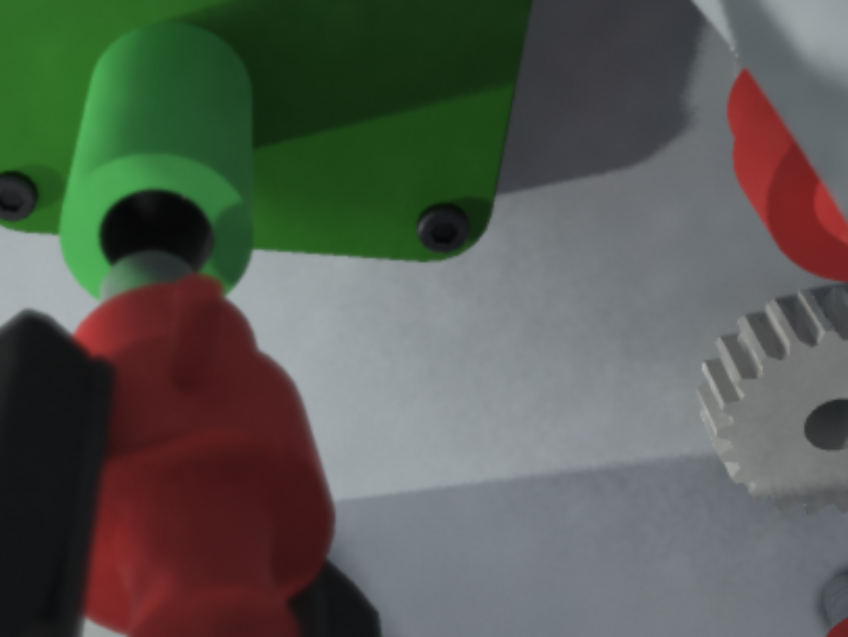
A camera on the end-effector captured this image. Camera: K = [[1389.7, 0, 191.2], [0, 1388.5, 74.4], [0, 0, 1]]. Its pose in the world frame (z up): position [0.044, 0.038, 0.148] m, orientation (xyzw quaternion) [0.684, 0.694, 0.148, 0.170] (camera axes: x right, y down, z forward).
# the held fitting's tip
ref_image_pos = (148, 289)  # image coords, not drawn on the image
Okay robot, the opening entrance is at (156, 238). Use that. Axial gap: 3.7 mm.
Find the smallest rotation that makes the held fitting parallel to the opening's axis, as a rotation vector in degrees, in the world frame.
[10, -2, 0]
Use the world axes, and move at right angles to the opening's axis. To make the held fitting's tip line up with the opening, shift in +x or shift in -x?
-x
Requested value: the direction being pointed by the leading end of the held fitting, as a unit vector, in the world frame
[-0.04, -0.17, -0.99]
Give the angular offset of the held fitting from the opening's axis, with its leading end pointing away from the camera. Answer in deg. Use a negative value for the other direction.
-1
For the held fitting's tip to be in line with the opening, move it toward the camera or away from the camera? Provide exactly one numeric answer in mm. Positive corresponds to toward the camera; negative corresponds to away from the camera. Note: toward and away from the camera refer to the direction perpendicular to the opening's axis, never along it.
3.1
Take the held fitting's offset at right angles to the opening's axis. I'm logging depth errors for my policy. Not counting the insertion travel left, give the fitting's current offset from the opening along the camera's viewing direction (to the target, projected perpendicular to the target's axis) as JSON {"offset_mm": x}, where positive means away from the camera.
{"offset_mm": 3.1}
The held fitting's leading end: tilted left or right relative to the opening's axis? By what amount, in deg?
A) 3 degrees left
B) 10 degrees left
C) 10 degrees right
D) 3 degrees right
B
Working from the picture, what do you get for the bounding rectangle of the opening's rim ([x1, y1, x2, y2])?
[101, 190, 211, 284]
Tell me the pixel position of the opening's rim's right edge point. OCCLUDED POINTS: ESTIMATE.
(211, 244)
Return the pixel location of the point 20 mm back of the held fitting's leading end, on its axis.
(176, 445)
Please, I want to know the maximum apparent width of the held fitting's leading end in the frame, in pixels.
94
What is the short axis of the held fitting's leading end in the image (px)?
75
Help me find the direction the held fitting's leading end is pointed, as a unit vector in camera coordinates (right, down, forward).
[-0.13, -0.47, 0.87]
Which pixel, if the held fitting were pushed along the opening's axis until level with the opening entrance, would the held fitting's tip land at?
(151, 266)
